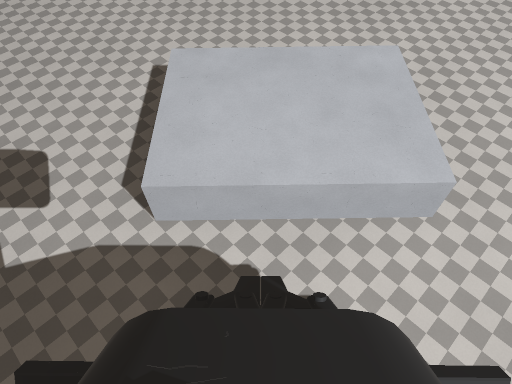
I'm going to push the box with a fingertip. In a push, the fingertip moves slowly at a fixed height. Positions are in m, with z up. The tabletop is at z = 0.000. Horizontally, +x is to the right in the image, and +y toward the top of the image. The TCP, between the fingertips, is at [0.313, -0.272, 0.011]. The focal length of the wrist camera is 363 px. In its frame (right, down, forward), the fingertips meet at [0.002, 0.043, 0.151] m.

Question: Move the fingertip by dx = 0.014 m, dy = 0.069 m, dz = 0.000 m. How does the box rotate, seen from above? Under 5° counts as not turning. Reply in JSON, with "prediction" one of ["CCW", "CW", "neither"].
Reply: {"prediction": "neither"}
